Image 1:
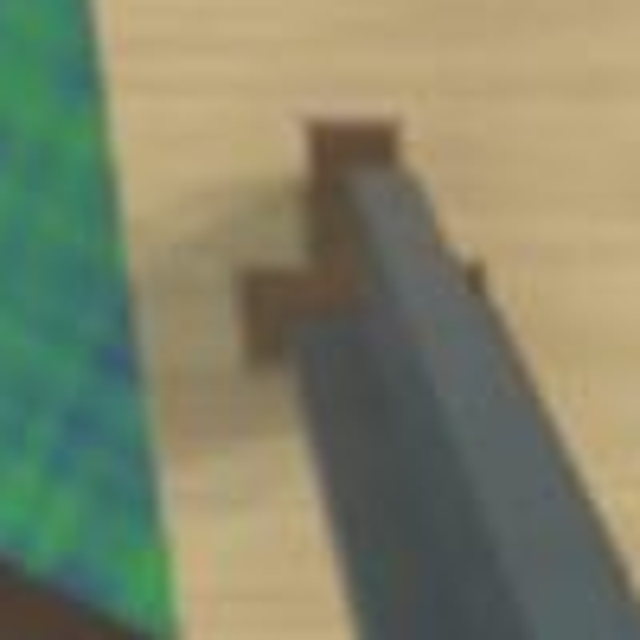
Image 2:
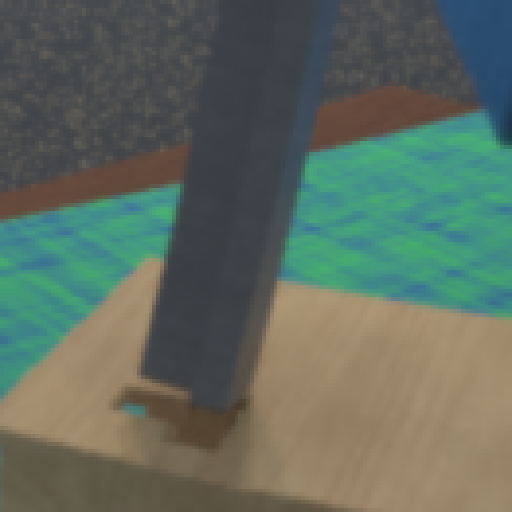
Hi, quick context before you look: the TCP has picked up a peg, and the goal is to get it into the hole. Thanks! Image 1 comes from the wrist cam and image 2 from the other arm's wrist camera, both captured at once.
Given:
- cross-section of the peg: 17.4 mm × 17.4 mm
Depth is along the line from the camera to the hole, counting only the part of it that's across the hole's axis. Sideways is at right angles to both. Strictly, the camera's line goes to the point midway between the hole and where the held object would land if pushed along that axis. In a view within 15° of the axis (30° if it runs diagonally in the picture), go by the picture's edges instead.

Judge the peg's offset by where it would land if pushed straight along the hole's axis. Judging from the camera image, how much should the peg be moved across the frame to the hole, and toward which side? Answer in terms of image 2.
1.9 mm toward the left
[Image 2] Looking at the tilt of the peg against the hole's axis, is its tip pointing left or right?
Left
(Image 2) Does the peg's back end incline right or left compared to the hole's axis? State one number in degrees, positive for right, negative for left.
+8
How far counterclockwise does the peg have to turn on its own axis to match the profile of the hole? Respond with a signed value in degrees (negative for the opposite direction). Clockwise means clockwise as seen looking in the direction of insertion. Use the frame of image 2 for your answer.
0
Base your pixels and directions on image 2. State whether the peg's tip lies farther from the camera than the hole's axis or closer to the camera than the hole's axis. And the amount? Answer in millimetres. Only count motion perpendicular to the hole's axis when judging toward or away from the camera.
Farther, 2.4 mm
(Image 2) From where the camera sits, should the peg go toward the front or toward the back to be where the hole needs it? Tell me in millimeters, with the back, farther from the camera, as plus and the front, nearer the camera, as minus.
-2.4 mm
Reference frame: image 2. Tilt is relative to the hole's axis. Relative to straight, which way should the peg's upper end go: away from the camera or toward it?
Its upper end should go toward the camera.
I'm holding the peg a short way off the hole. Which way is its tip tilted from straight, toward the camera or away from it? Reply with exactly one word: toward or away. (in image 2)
toward
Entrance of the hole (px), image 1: (356, 253)
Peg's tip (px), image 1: (388, 277)
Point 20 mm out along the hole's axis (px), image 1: (324, 326)
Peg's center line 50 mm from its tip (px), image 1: (499, 563)
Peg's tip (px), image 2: (188, 389)
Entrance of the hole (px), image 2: (175, 409)
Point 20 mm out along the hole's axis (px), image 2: (184, 300)
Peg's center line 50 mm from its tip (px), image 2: (256, 97)
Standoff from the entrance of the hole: 2.7 mm
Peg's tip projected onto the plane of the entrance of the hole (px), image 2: (187, 403)
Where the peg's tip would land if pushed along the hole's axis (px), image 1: (391, 268)
